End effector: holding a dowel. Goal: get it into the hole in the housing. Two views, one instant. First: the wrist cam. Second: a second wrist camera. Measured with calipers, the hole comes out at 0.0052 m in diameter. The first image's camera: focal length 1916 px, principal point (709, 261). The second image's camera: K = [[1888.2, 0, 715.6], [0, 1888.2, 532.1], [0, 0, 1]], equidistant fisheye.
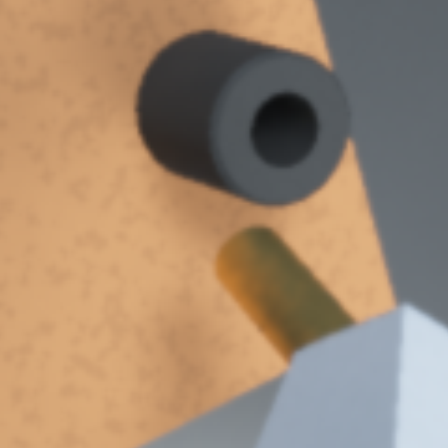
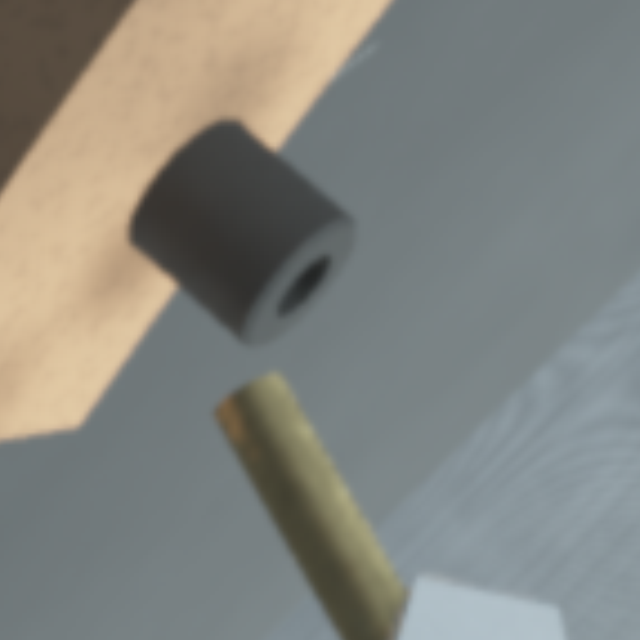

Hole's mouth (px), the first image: (285, 130)
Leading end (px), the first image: (249, 258)
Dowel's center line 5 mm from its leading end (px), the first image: (284, 298)
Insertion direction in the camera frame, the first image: [-0.68, -0.21, 0.71]
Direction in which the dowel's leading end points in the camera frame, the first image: [-0.58, -0.51, 0.63]
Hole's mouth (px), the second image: (304, 286)
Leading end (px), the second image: (248, 396)
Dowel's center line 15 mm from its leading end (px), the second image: (368, 607)
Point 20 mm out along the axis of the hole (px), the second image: (539, 489)
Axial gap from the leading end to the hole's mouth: 3 mm
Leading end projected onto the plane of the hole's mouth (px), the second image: (210, 362)
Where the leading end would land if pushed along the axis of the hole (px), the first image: (224, 248)
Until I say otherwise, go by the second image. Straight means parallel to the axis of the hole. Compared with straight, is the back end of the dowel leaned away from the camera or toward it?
Toward the camera
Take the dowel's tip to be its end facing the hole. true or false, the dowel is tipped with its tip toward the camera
false
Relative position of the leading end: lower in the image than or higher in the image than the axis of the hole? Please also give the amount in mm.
Lower, 7 mm
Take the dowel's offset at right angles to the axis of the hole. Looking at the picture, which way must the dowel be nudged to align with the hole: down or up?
Up
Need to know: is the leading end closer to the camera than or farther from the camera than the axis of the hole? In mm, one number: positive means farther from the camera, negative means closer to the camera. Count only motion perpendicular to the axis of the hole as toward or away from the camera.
-5
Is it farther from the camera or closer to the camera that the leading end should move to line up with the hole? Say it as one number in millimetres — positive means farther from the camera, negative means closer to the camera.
5
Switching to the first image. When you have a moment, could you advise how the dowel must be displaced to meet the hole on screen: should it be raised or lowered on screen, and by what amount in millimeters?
Raised, 9 mm
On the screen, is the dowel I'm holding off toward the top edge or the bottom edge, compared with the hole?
bottom
